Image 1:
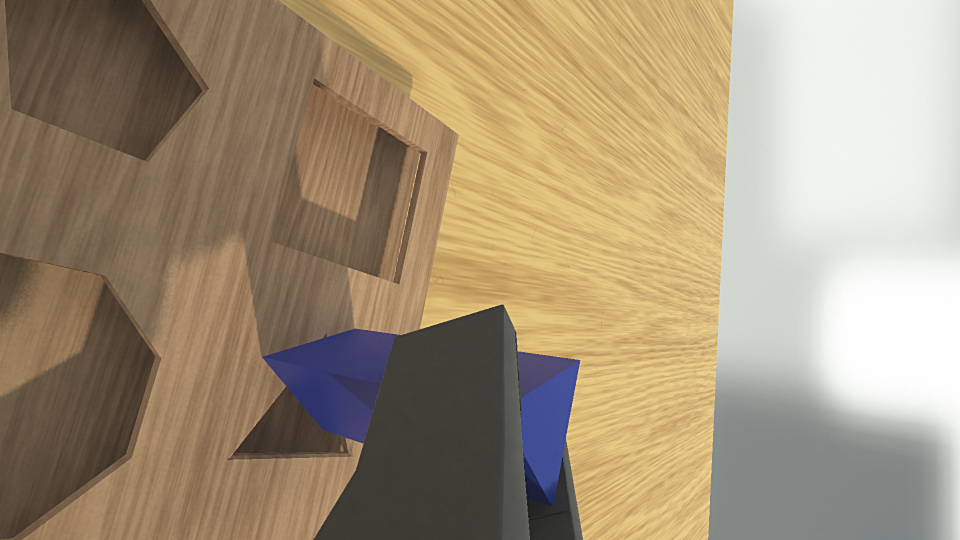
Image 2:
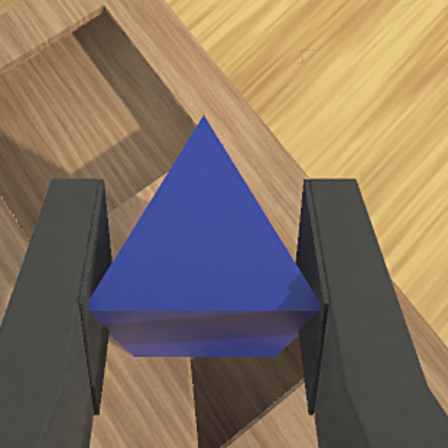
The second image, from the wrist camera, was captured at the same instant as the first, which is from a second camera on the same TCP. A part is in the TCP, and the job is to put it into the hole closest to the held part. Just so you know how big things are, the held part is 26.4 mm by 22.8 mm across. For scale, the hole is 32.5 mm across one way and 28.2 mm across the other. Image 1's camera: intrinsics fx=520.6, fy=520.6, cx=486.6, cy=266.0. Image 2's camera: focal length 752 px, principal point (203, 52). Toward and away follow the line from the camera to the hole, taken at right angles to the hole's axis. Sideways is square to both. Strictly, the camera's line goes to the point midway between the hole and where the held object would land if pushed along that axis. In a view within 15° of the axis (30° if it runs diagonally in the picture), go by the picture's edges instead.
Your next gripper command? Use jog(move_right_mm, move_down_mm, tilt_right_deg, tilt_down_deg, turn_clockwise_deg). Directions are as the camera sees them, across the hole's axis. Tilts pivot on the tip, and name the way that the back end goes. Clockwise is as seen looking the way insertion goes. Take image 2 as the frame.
jog(6.7, 8.1, 0, 0, -36)
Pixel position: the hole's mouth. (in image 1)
(307, 415)
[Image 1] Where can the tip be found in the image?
(315, 371)
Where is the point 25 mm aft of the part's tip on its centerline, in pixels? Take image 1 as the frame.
(385, 387)
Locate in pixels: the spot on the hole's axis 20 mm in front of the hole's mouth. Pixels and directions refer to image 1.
(361, 432)
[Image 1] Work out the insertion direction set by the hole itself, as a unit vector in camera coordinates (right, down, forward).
[-0.80, -0.02, 0.60]
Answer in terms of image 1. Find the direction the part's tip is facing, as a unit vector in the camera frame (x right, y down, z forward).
[-0.80, -0.02, 0.60]
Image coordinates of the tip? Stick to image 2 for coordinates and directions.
(204, 314)
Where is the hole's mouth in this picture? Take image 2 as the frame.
(240, 359)
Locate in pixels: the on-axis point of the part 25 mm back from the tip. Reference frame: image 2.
(204, 294)
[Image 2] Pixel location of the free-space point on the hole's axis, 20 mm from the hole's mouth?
(245, 351)
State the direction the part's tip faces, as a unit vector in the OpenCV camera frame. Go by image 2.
[0.00, 0.44, 0.90]
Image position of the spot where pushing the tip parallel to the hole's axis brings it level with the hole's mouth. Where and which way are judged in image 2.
(204, 314)
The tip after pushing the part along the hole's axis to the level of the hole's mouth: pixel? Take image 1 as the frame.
(315, 371)
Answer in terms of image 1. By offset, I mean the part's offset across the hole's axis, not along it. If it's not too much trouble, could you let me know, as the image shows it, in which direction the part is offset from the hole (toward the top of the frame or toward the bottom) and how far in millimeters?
Toward the top of the frame, 10.3 mm
